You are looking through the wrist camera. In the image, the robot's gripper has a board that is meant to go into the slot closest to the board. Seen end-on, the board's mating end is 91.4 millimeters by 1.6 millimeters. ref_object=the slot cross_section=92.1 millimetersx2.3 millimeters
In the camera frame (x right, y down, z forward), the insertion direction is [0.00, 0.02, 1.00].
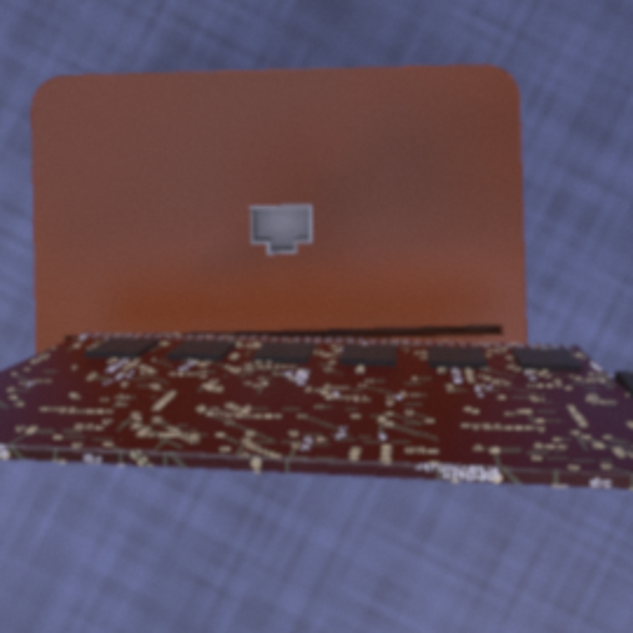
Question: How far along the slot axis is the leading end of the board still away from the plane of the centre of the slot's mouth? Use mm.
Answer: Unclear when looking along the axis: probably 13 to 32 mm. A look from the side would help.
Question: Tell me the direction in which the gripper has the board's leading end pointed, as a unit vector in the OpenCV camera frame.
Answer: [0.14, 0.01, 0.99]
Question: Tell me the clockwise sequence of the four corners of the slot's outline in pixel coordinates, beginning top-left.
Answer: (72, 335), (495, 324), (495, 335), (72, 346)
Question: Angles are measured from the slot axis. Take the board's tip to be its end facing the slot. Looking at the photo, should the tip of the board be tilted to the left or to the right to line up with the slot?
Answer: To the left.
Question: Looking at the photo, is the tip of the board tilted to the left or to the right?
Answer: To the right.
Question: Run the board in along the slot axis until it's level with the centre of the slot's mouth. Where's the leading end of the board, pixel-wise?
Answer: (317, 324)
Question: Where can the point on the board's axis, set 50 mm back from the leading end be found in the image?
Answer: (278, 418)
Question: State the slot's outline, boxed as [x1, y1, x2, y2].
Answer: [72, 324, 495, 346]
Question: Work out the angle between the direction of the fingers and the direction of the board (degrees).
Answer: 21 deg
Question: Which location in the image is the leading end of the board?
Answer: (320, 342)
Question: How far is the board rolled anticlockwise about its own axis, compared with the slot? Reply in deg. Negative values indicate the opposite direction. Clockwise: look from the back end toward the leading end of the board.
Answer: -1
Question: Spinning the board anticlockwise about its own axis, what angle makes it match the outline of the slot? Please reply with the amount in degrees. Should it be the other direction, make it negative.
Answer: 1
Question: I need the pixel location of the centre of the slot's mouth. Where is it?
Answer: (284, 335)
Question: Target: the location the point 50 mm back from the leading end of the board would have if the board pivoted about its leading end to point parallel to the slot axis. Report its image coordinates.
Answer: (333, 417)
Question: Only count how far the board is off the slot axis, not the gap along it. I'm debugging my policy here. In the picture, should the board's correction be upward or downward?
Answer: Downward
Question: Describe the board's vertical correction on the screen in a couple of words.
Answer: Move it down
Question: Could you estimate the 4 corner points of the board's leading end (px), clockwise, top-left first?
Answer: (96, 332), (563, 344), (563, 353), (96, 340)
